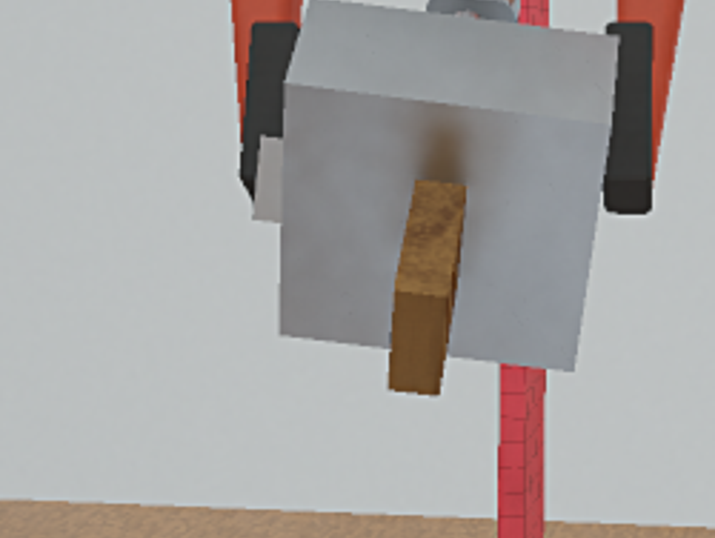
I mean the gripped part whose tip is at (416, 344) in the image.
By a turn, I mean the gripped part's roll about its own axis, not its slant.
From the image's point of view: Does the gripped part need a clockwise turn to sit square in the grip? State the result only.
no

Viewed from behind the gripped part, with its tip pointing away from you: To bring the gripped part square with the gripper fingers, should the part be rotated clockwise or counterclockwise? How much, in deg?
clockwise, 8°

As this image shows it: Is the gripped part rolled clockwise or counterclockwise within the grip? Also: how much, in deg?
clockwise, 8°
